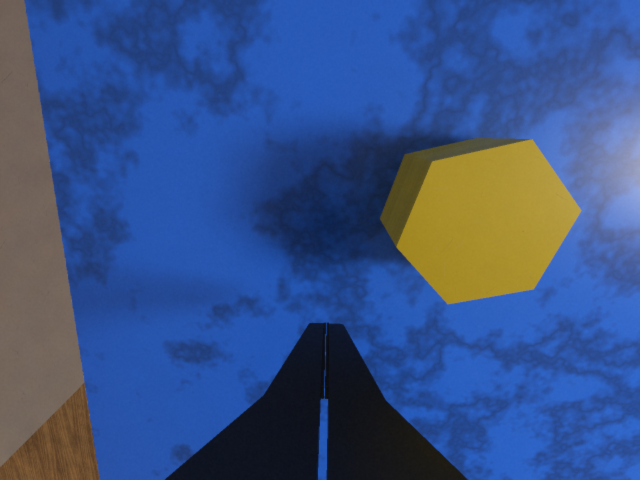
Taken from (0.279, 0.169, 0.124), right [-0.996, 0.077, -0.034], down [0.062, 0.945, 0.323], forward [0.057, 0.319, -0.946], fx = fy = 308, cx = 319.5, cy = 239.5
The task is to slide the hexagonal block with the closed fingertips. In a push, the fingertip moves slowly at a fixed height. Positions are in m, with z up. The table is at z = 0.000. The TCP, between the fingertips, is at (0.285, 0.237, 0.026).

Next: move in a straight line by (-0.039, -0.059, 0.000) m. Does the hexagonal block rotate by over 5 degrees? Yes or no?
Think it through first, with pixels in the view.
The push goes from (326, 327) to (440, 156).
In the view, it goes mostly up.
The center of mass is at (463, 215). Projected to the push's height, it's at (474, 222).
The push's line passes left of the center of mass.
Pushing up, left of the center of mass, turns it clockwise.
Answer: Yes

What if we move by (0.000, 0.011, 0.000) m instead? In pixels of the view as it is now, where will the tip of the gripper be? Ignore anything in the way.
(328, 351)

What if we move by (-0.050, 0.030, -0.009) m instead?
(449, 369)

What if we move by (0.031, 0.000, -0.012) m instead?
(253, 313)

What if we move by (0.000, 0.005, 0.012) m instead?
(326, 360)

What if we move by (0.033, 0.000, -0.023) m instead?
(252, 301)
